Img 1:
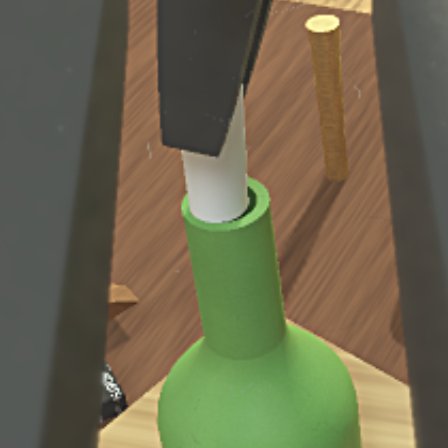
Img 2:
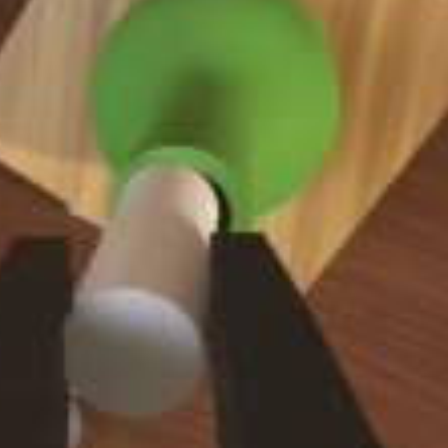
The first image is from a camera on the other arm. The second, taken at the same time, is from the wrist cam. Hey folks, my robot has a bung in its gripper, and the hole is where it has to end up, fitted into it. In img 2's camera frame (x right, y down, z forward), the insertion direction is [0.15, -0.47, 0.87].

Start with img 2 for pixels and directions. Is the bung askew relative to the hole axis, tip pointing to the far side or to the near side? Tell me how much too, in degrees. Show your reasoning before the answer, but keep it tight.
Tip at (168, 208)
30 mm back along its center line: (145, 300)
If it were straight, that would be at (141, 289)
The difference has a component of 8.9 px to the far side
At about 7.06 px/mm, that's 8.9 / 7.06 = 1.3 mm
Its back end leans asin(1.3 / 30) = 2° that way, so its tip points to the near side
So: 2° to the near side

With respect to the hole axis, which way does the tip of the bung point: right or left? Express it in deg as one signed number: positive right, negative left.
-2
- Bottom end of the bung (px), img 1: (218, 204)
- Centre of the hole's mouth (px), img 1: (225, 202)
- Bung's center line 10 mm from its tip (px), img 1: (215, 172)
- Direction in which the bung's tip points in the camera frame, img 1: [0.07, 0.85, 0.52]
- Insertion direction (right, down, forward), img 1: [0.12, 0.84, 0.52]
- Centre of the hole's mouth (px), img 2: (178, 216)
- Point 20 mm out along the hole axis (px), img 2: (163, 267)
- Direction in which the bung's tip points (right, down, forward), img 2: [0.14, -0.51, 0.85]
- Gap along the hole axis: 0.5 mm
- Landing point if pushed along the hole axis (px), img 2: (169, 207)
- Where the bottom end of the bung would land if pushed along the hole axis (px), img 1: (219, 205)

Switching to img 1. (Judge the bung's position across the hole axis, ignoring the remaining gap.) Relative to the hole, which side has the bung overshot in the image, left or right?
Left

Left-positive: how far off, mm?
1.8 mm
